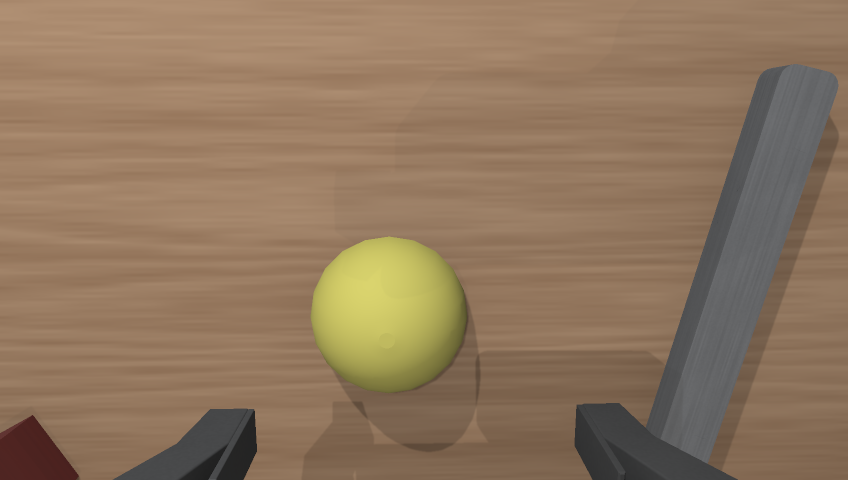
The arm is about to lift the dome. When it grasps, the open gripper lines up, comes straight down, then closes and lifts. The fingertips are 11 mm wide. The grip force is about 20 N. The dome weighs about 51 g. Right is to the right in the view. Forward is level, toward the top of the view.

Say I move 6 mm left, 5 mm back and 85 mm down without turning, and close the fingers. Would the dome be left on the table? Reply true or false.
true

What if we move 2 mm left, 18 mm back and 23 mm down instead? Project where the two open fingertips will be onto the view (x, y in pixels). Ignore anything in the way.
[275, 447] and [544, 442]

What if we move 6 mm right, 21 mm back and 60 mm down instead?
[319, 396] and [538, 393]
